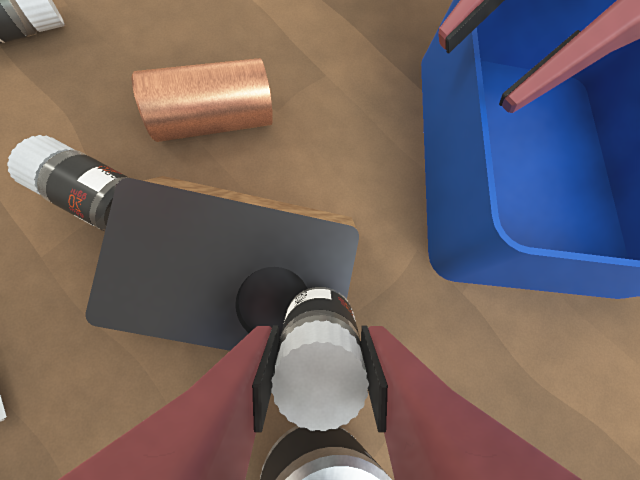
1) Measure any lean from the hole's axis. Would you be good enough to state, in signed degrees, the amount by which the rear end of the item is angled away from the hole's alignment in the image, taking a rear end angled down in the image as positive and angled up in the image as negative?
+11°
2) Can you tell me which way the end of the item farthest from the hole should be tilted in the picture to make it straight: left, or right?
Right
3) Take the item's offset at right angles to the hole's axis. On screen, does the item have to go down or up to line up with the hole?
Up
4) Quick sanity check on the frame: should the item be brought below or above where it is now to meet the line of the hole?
Above
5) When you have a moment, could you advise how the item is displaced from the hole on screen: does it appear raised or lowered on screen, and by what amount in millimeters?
Lowered, 5 mm
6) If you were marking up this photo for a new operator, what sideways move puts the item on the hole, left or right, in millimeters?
Left, 17 mm
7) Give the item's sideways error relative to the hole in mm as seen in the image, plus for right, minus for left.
+17 mm
